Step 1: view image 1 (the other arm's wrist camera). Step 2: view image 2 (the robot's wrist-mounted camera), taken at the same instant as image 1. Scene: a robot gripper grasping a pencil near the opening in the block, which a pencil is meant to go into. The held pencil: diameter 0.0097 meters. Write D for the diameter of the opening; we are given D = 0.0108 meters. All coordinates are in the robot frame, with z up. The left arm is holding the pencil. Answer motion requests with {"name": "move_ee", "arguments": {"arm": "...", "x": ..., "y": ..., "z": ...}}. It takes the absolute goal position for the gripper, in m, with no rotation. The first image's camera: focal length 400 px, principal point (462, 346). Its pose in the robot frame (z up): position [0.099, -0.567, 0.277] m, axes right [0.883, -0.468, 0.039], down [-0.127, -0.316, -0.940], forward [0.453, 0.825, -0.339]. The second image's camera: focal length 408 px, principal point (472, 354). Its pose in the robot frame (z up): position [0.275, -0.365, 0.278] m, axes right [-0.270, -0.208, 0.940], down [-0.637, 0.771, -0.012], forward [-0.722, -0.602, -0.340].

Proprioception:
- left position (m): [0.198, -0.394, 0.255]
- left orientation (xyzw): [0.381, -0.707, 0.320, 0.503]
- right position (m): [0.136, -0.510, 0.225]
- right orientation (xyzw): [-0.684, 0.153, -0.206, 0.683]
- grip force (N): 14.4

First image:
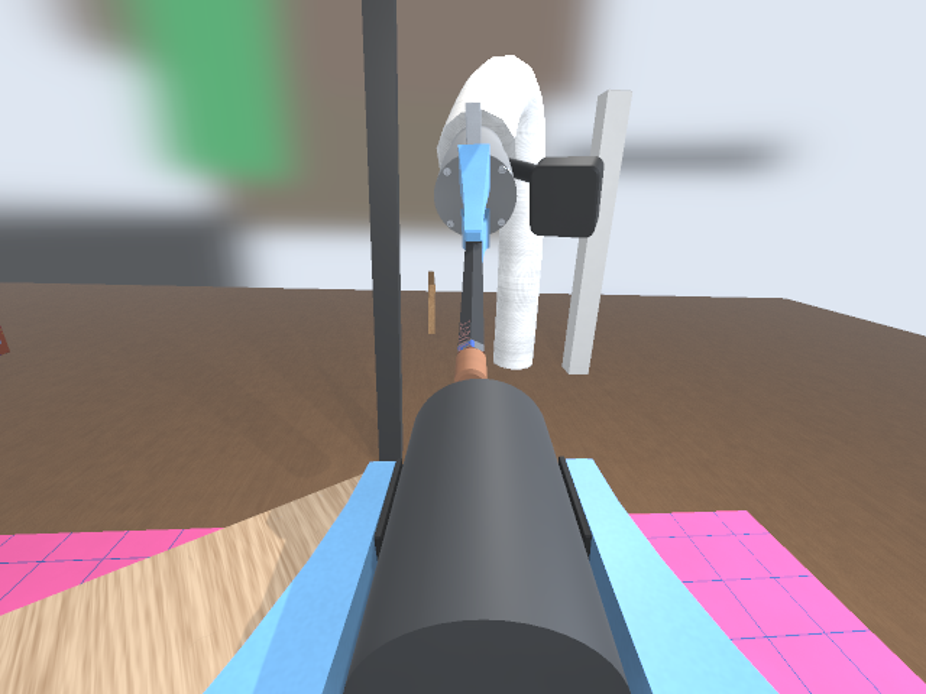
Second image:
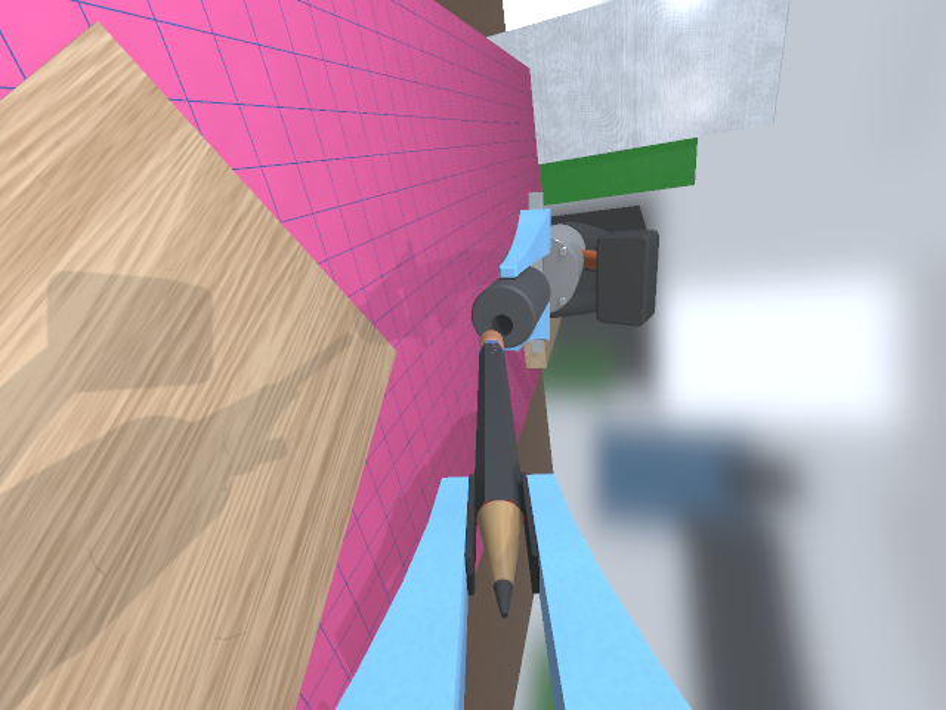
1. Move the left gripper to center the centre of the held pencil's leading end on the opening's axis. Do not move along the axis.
{"name": "move_ee", "arguments": {"arm": "left", "x": 0.197, "y": -0.393, "z": 0.253}}

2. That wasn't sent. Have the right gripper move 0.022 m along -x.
{"name": "move_ee", "arguments": {"arm": "right", "x": 0.114, "y": -0.510, "z": 0.225}}
